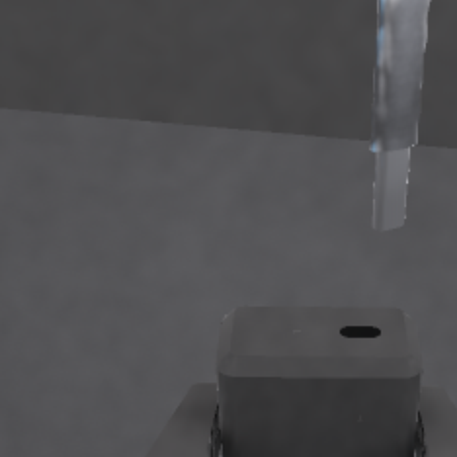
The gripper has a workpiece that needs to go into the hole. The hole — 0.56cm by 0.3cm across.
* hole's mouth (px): [360, 332]
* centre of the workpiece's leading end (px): [388, 225]
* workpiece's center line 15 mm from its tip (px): [395, 117]
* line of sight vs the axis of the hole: 58°
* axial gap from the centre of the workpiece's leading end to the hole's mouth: 9.6 mm
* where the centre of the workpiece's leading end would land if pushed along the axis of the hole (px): [384, 287]
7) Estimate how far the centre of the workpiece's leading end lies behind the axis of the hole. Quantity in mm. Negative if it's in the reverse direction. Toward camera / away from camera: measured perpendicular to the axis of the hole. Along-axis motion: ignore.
+12.6
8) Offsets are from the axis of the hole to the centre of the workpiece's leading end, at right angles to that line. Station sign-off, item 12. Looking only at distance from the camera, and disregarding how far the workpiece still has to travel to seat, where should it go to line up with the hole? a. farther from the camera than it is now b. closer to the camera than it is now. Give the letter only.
b
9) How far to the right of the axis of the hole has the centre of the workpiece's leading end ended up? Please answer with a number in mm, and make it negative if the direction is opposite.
+3.0
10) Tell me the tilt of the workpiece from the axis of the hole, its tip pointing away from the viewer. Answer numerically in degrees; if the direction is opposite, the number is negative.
0
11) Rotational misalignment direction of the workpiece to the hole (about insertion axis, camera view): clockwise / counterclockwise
counterclockwise
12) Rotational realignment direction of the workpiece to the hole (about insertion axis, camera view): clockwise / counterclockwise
clockwise
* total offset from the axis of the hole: 13.0 mm
